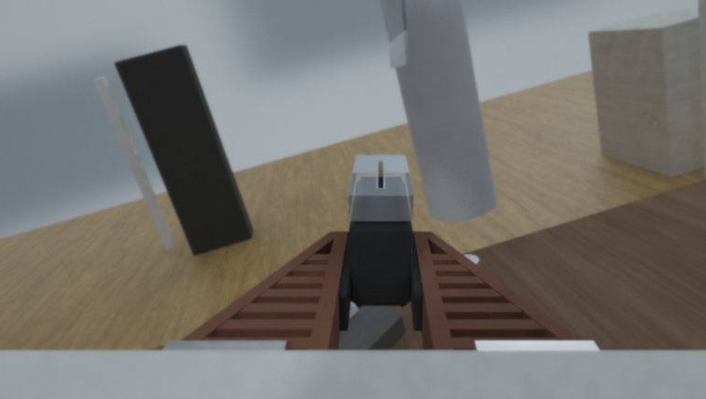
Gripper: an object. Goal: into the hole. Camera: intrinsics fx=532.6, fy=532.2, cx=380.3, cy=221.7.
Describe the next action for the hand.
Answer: Swing the object's back end 4.5 deg right and 4.8 deg toward the camera, pivoting on its leading end. Turn it 4.2 deg clockwise, as seen from its back end. Move the object 3.0 mm left and 29.6 mm away from the camera. Then push it straight in.
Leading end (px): (398,66)
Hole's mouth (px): (380,172)
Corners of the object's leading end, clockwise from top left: (390,68), (405,64), (408,64), (393,68)
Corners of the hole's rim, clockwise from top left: (378,160), (383,160), (383,187), (378,187)
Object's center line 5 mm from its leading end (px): (396,30)
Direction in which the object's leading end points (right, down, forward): [0.08, 0.96, 0.26]
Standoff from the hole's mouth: 23.7 mm
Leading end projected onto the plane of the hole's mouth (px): (396,218)
